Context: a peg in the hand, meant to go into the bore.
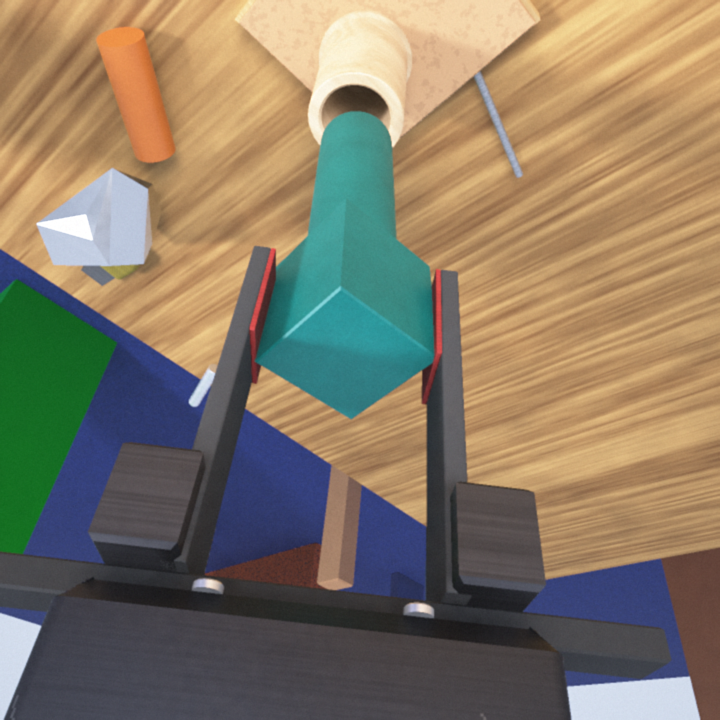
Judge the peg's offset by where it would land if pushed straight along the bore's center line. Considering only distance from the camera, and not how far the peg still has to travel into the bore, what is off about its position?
It is too close to the camera

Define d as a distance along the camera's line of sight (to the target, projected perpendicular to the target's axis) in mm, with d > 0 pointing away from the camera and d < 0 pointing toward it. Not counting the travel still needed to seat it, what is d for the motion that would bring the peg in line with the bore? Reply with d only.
2.3

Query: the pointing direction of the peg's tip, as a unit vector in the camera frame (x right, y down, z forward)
[0.02, -0.69, 0.72]

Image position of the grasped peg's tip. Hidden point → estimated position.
(356, 144)

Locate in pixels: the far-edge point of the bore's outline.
(350, 151)

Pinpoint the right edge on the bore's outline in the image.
(390, 126)

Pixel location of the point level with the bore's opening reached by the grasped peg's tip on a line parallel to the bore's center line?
(360, 116)

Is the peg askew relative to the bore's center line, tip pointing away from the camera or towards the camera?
away

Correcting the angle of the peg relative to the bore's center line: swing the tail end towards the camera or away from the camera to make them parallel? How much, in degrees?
6° away

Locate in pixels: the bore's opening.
(355, 120)
